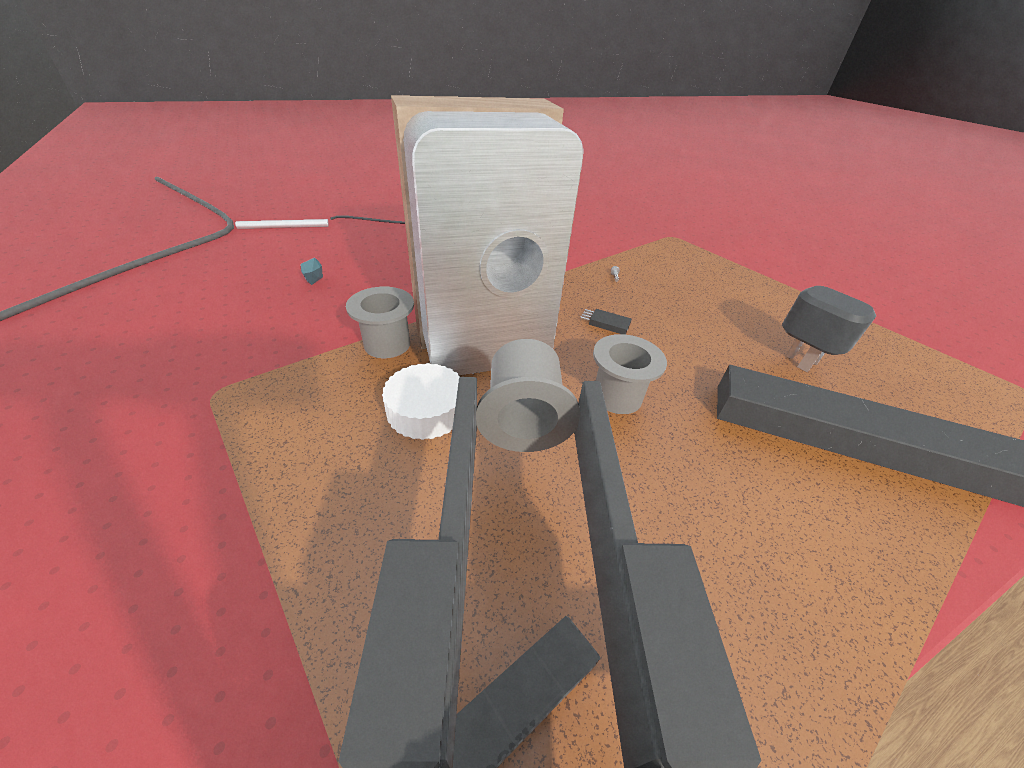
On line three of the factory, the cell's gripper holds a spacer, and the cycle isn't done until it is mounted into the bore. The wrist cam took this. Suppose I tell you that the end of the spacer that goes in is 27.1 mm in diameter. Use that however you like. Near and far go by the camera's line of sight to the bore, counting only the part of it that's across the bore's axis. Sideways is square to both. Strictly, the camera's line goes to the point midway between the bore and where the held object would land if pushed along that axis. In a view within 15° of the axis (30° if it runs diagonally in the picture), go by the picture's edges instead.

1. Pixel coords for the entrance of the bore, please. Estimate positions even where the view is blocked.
[515, 265]
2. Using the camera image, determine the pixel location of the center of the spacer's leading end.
[525, 366]
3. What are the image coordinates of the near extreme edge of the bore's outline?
[502, 241]
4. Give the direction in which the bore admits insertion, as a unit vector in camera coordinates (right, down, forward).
[-0.29, -0.65, 0.70]
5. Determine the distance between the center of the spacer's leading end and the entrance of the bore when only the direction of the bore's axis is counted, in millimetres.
53.3 mm
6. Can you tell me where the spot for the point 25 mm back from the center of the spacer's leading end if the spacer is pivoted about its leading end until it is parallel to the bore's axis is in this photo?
[547, 409]
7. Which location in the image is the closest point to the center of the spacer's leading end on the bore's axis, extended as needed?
[556, 330]
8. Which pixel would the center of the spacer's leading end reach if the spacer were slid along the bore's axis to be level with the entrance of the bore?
[491, 297]
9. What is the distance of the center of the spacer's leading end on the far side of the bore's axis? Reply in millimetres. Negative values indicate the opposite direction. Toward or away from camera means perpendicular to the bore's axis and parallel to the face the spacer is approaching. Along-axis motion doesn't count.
8.5
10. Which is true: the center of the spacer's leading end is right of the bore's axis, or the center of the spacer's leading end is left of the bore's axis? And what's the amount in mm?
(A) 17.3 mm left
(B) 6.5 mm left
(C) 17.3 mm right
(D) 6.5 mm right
A
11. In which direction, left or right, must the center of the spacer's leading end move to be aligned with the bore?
right
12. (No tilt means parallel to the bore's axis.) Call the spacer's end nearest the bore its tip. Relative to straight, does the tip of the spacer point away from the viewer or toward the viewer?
away
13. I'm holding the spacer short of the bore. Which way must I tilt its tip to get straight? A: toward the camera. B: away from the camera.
A
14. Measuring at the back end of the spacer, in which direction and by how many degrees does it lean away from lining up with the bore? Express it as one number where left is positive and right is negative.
+14.7°
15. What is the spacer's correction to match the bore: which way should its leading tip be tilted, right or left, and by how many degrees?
Left, 14.7 degrees
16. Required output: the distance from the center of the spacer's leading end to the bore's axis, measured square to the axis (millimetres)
19.3 mm
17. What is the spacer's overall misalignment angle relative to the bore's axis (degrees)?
16.3°
